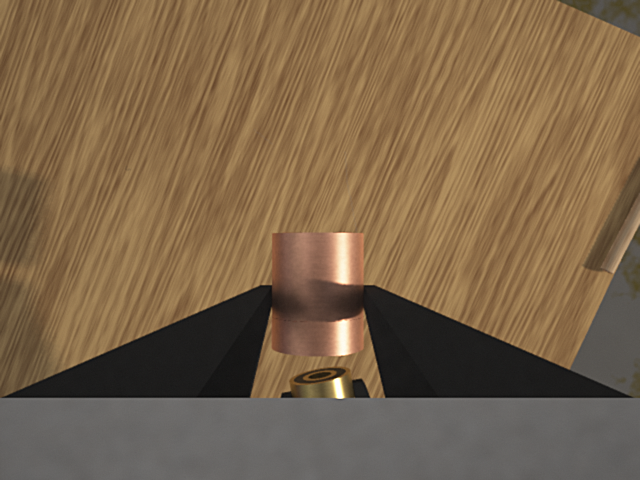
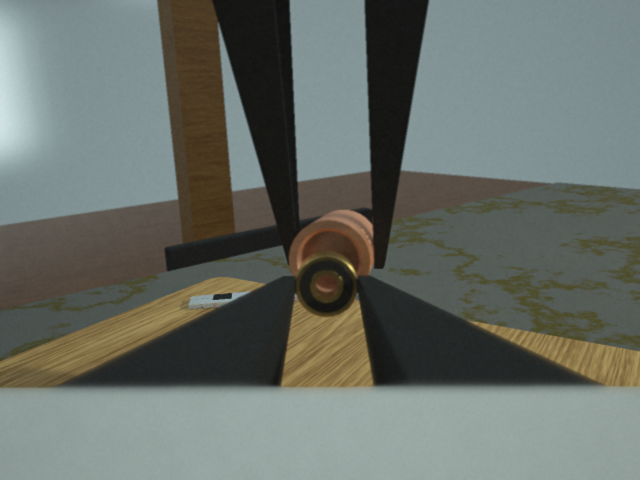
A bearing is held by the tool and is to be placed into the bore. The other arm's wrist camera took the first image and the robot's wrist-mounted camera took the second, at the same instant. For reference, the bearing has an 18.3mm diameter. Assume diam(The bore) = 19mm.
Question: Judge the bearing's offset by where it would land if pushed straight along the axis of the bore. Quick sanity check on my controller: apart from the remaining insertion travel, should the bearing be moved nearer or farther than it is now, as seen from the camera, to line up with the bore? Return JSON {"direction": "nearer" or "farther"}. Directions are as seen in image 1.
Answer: {"direction": "nearer"}
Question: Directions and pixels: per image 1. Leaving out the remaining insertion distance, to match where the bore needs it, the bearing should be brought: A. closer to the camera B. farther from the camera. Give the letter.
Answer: A
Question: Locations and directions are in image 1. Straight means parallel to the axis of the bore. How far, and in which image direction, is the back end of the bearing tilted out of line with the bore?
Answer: 10° to the right
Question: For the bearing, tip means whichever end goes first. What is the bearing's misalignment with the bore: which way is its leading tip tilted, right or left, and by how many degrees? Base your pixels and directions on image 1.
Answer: Left, 10 degrees
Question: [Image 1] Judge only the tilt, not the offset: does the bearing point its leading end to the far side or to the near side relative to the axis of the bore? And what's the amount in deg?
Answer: 0°
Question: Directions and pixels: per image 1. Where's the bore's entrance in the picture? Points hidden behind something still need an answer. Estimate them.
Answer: (317, 347)
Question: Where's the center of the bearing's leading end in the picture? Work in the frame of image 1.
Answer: (319, 375)
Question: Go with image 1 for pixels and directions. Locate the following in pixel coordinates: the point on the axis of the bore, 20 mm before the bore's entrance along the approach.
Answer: (317, 417)
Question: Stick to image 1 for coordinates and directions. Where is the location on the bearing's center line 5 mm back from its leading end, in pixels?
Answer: (322, 392)
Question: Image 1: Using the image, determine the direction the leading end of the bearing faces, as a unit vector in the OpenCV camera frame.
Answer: [-0.17, -0.98, 0.02]
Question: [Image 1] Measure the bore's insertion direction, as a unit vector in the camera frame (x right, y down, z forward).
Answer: [0.00, -1.00, 0.02]
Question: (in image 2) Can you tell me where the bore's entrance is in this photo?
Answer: (329, 261)
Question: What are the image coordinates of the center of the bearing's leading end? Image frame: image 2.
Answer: (326, 280)
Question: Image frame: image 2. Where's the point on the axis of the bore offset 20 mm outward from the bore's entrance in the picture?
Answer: (317, 274)
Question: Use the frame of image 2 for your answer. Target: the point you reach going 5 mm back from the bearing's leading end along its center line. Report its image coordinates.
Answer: (326, 284)
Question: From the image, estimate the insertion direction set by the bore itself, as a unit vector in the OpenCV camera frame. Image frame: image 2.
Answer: [0.19, -0.15, 0.97]
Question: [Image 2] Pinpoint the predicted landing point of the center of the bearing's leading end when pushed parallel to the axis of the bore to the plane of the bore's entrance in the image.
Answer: (331, 274)
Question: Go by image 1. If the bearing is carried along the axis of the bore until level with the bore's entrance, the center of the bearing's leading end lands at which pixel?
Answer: (319, 344)
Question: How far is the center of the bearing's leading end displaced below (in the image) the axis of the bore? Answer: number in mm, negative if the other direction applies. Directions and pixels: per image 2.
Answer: 4
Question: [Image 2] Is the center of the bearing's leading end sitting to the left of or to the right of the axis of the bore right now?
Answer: Right
